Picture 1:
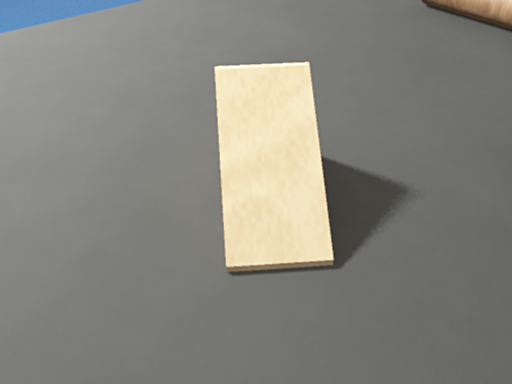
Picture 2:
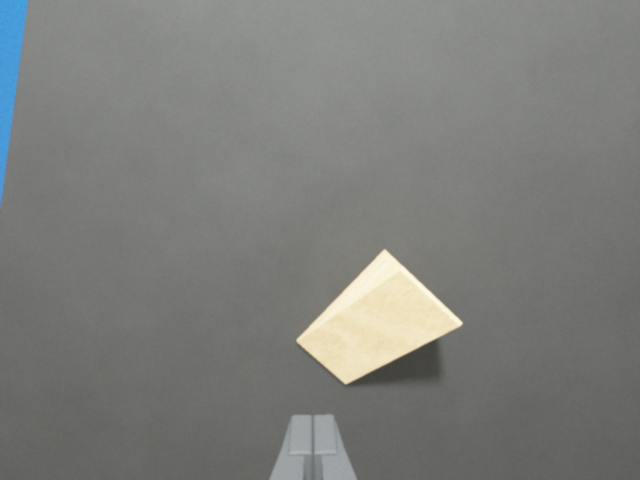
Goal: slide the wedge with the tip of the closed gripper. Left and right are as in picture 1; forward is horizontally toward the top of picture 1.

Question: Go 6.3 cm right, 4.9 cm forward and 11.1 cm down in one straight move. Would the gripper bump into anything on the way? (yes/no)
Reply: yes
